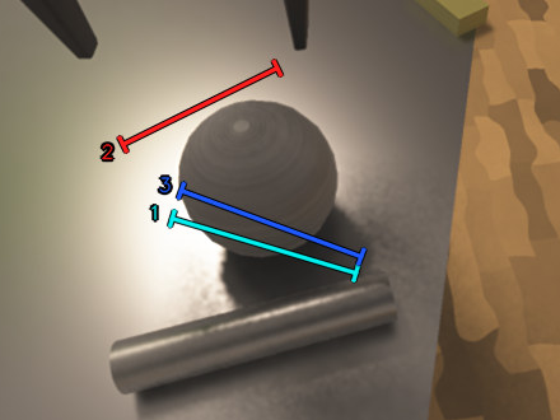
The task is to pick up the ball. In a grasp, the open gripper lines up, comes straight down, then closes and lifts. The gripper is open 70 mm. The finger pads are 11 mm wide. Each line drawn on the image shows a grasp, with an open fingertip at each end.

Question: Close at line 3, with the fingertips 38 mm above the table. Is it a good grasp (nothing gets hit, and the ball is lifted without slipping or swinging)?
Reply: No
